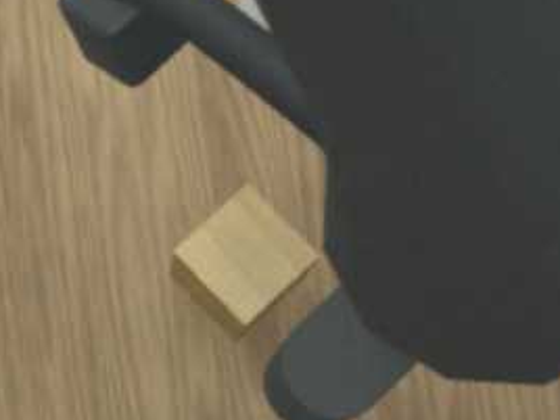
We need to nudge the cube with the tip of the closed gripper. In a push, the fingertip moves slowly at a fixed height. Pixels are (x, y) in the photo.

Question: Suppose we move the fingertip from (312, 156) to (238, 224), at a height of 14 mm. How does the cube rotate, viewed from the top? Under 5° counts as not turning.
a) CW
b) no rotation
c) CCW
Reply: c
